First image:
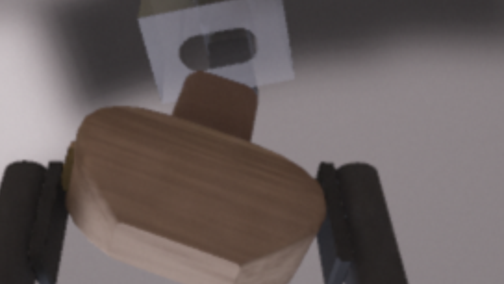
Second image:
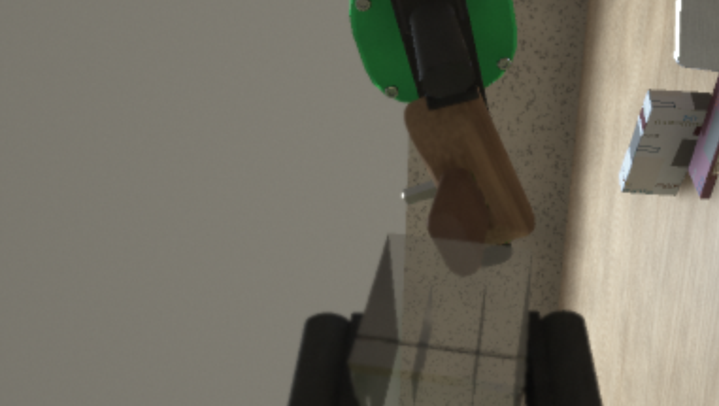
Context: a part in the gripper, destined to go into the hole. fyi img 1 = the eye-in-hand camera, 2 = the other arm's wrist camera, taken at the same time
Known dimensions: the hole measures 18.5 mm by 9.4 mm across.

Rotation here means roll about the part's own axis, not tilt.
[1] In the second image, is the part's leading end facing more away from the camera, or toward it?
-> toward

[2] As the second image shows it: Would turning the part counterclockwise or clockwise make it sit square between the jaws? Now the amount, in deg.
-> 14 deg clockwise
